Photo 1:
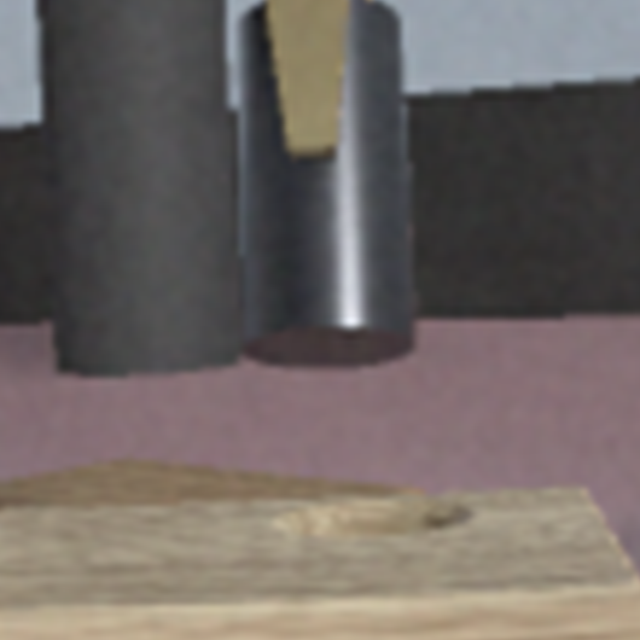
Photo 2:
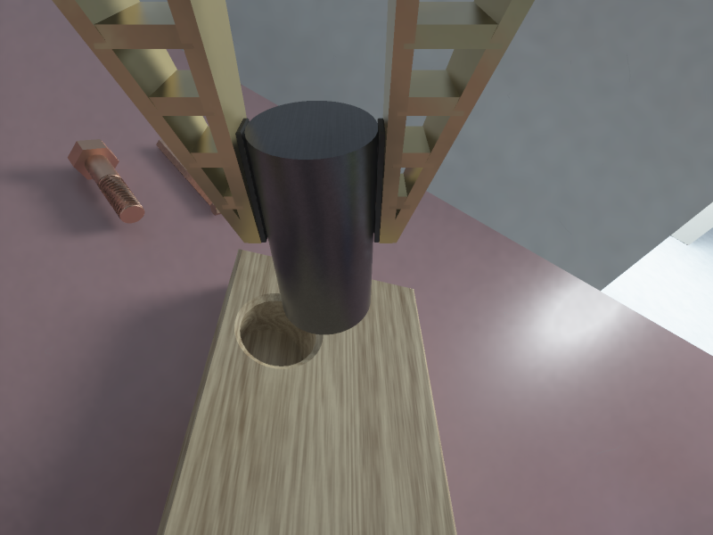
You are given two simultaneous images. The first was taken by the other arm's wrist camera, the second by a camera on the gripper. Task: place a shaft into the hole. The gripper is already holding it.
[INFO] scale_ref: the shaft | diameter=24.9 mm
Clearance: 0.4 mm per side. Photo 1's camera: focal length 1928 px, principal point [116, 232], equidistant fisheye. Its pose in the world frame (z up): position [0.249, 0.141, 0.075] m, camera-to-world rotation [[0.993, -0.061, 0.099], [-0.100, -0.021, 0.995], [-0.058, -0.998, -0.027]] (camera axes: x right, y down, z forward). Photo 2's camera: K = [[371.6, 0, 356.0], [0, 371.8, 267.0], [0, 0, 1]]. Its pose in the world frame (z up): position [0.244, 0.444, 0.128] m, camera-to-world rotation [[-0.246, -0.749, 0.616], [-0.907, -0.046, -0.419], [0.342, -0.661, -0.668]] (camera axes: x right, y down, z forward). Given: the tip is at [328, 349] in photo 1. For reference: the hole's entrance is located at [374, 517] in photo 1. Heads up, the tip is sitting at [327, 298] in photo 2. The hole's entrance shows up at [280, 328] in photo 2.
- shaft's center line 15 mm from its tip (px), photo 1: [326, 248]
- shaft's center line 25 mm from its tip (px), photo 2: [321, 229]
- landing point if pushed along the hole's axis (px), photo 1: [337, 530]
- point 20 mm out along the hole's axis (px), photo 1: [367, 383]

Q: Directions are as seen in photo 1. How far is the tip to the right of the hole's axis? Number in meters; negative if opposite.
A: -0.005

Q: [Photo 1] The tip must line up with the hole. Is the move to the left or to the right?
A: right
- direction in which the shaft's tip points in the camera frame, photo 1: [0.00, 0.95, -0.31]

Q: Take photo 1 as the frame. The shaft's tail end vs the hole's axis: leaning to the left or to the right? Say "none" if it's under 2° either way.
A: none

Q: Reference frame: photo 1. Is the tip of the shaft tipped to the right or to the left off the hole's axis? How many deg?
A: 1.2° left
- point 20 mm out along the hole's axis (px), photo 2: [294, 291]

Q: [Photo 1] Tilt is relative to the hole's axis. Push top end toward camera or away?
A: toward

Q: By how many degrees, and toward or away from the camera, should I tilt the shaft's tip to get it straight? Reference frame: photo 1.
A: 20.0 degrees, away from the camera.

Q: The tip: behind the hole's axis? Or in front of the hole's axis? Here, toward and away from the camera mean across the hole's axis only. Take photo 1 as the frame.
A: in front

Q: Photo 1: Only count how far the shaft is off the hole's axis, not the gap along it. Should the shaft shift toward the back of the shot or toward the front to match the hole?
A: Toward the back
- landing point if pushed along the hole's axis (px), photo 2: [304, 346]
